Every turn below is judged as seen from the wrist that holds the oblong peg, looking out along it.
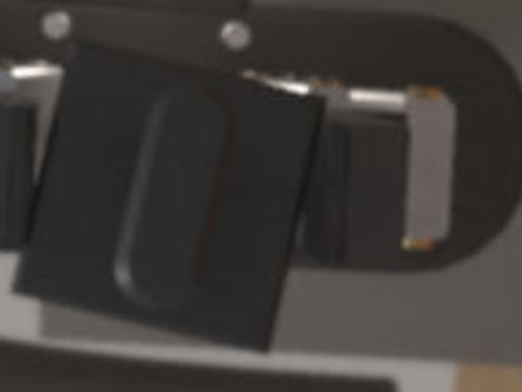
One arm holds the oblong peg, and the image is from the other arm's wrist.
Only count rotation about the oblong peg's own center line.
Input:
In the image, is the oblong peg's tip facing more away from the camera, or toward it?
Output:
Toward
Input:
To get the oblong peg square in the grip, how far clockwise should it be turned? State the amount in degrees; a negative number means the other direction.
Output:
10
